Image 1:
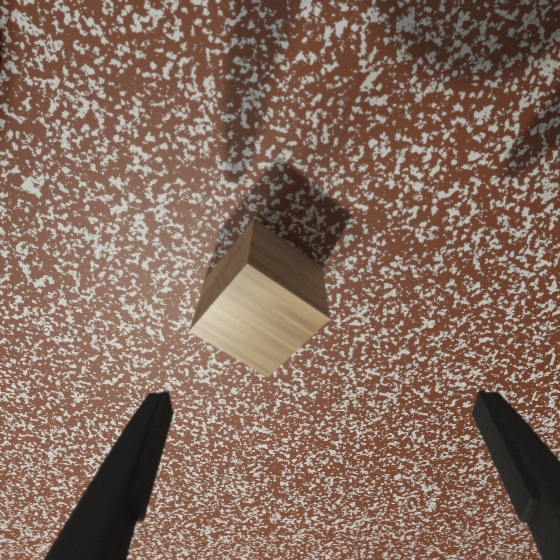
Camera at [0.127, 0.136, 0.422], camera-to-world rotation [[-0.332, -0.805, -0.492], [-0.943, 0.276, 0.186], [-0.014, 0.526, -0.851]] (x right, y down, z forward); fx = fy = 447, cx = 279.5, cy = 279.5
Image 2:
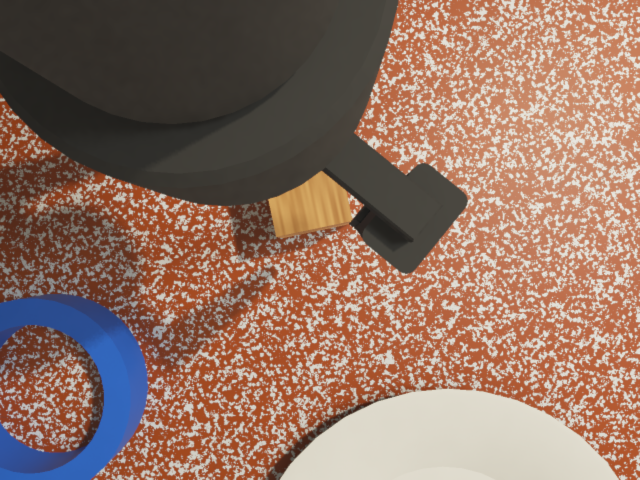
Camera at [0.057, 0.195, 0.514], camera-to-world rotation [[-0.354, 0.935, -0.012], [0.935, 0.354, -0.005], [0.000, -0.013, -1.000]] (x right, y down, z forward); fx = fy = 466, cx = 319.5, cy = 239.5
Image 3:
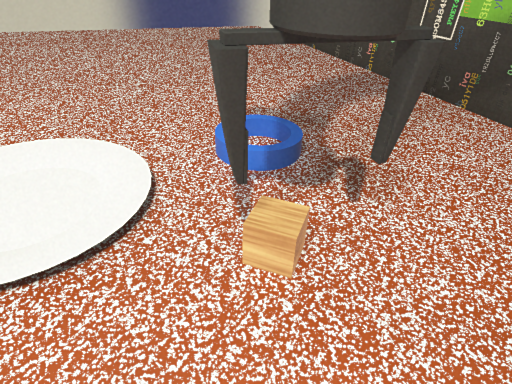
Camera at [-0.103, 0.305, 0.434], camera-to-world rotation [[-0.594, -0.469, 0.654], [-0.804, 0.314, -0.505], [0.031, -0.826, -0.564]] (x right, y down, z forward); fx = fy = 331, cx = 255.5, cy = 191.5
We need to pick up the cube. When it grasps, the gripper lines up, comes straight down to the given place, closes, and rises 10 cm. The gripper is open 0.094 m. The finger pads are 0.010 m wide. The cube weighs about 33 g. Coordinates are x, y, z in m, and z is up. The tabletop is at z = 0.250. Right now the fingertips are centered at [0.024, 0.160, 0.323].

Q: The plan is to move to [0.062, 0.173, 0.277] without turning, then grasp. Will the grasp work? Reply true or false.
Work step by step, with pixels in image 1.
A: Open fingertips: [121, 244] and [379, 241]
Their height above the table: 0.027 m
Way in: clear.
The fingers overlap it by 0.011 m from their tips.
They meet a corner or a slope.
That's too steep for friction to hold.
Answer: false
